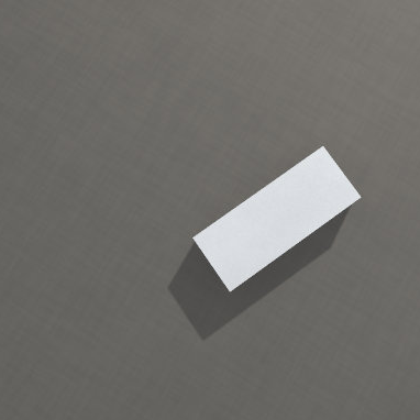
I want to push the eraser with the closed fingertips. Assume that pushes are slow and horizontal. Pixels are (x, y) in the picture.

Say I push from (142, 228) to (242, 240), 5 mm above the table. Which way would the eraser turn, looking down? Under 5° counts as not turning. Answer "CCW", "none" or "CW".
CCW
